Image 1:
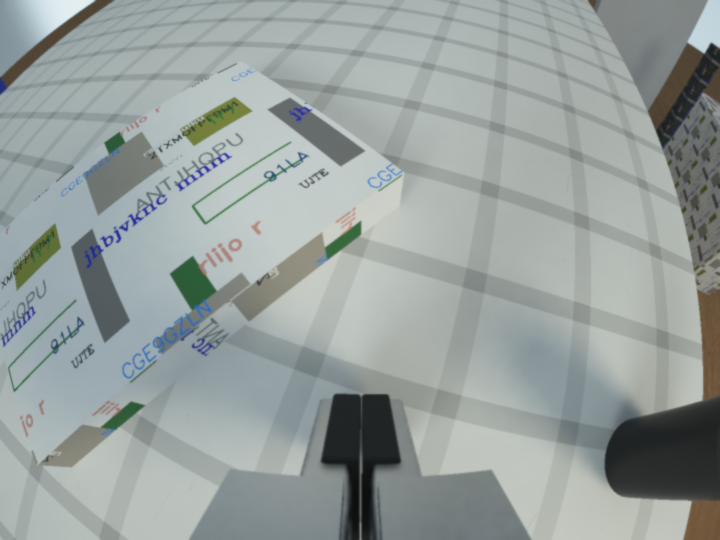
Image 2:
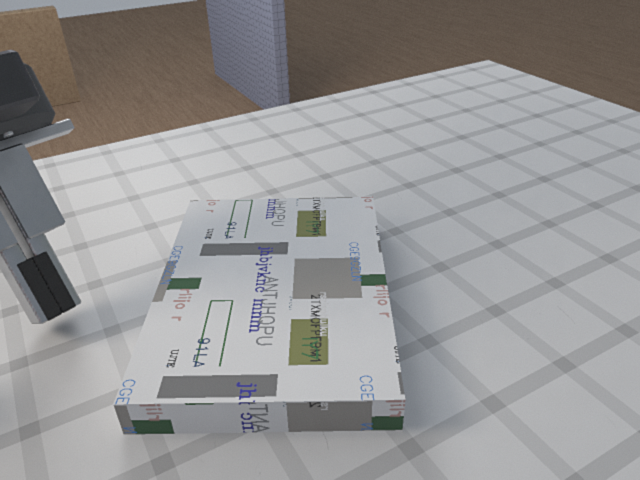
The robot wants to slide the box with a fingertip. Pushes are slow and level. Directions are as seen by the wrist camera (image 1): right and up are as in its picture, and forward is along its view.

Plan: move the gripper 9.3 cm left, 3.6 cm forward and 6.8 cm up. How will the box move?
It slides along with almost no turn.
